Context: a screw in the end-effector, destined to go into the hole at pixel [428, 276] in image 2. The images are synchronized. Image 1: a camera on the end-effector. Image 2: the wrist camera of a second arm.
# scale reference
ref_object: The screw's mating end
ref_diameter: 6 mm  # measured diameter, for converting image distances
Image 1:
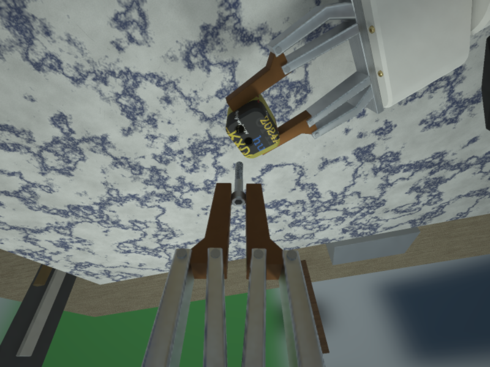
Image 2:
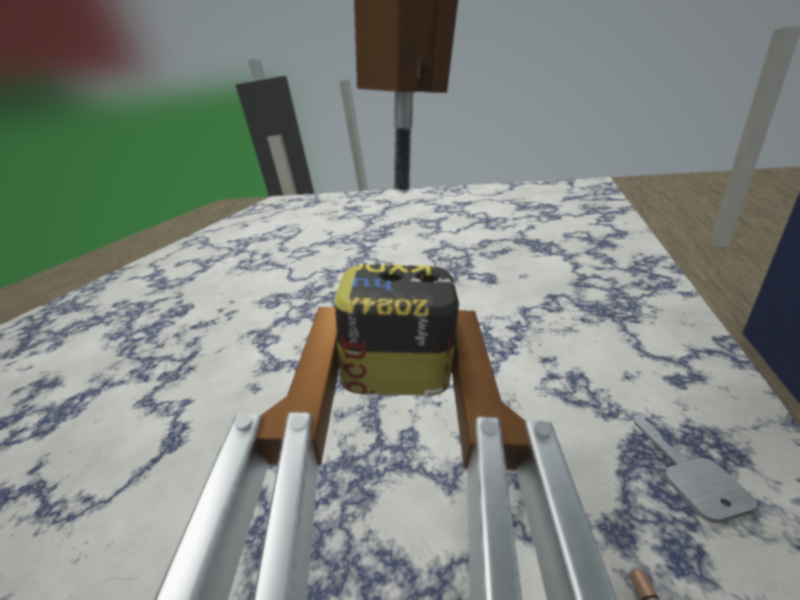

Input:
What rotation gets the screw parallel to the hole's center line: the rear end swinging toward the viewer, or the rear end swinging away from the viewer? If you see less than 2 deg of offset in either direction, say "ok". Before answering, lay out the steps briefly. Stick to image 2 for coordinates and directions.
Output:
If it were straight, the screw would be seen about 77° from end-on
It's seen about 77° from end-on
Its rear end leans 77 - 77 = 0°
So: ok
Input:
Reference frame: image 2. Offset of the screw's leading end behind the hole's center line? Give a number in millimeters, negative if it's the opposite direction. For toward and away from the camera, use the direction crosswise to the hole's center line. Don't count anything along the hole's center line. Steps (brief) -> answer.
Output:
Image 2: tip at x=401, y=189, hole at x=428, y=276
Image 1: tip at x=239, y=164, hole at x=240, y=129
Let g be the gap along the axis, d the offset away from image 2's camera, and s the offset to the right in image 2
s ≈ -10.8 mm
In image 2 it looks 29.1 mm out along the axis: 0.9 g + 0.43 d + 0.02 s = 29.1
In image 1 it looks 0.1 mm across the axis (right is positive): -0.85 d - 0.52 s = 0.1
Solving: g = 29.5 mm, d = 6.5 mm
So: +6.5
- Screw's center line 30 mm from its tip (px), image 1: x=238, y=192
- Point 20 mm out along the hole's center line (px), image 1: x=239, y=143
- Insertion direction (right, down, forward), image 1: [0.00, -0.68, 0.74]
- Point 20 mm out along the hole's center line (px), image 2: x=431, y=223
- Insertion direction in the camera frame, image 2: [-0.02, 0.87, 0.49]
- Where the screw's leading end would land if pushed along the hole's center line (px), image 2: x=399, y=267
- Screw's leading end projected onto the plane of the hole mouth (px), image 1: x=239, y=143
